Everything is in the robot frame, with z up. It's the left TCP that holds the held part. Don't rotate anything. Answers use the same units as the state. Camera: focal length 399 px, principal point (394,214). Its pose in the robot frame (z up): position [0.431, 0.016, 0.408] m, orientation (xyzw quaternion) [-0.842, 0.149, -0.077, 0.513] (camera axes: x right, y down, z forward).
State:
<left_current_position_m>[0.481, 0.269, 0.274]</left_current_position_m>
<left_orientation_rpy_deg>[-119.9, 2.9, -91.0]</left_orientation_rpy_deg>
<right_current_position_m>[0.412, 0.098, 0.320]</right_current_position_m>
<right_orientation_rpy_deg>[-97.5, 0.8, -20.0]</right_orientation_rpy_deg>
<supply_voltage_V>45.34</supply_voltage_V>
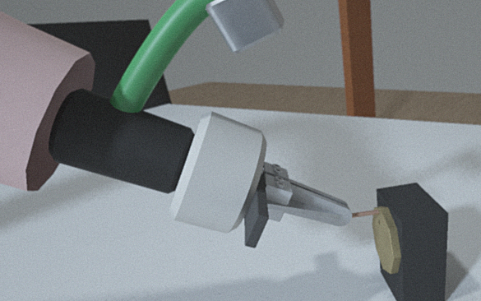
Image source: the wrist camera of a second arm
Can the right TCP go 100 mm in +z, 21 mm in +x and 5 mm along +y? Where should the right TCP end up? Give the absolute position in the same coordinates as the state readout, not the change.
[0.433, 0.103, 0.420]
